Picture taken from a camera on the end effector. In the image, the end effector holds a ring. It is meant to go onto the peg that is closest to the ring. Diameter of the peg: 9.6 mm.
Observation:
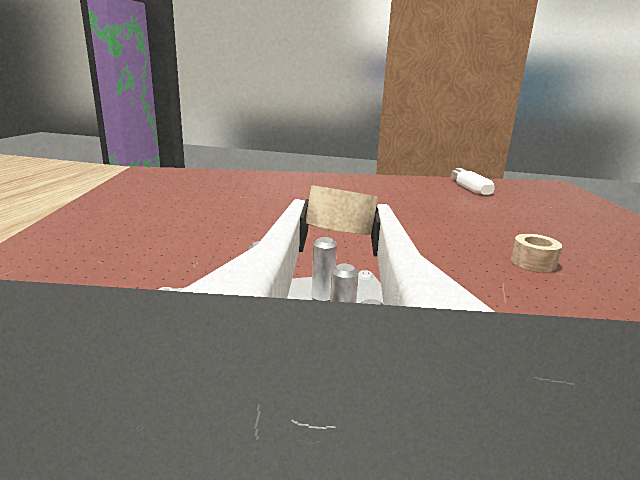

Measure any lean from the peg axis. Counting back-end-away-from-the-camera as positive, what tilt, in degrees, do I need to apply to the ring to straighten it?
-16 degrees
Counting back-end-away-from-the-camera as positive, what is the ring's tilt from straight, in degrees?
16 degrees
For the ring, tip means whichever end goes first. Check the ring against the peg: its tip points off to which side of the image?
Left
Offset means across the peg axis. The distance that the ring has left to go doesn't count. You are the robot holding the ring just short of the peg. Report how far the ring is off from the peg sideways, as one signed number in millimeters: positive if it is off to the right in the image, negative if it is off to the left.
-3.4 mm
